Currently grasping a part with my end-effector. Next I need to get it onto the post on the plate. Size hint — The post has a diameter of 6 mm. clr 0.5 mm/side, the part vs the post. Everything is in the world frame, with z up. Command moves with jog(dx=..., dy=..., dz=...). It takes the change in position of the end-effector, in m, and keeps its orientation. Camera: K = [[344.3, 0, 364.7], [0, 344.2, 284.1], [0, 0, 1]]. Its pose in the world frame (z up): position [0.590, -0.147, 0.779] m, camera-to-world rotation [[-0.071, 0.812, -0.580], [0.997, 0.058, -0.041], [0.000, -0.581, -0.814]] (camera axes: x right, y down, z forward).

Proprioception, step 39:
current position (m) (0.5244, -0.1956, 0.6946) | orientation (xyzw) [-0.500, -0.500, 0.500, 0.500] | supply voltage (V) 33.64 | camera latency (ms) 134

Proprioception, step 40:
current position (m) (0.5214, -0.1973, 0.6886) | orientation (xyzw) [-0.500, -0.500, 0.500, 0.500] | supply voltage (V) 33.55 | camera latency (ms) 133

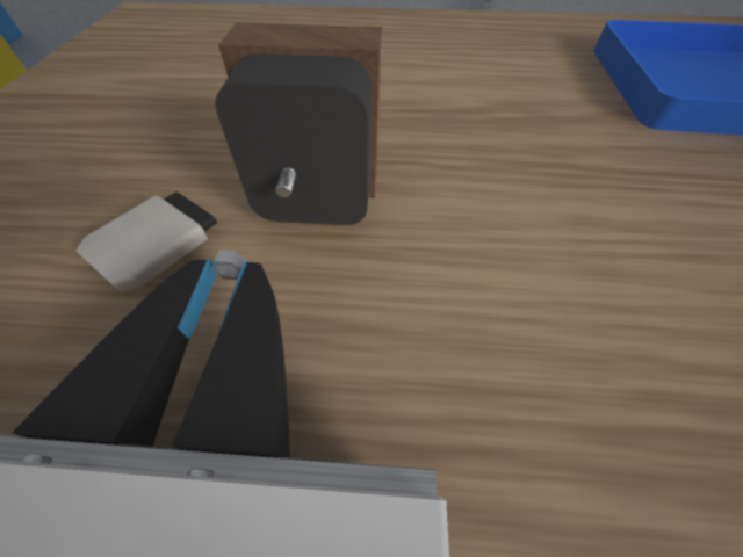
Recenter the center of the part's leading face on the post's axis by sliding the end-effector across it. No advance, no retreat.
jog(dx=0.0000, dy=0.0108, dz=0.0018)
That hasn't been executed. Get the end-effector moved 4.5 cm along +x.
jog(dx=0.0450, dy=0.0000, dz=0.0000)
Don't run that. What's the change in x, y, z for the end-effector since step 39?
(-0.0030, -0.0017, -0.0060)
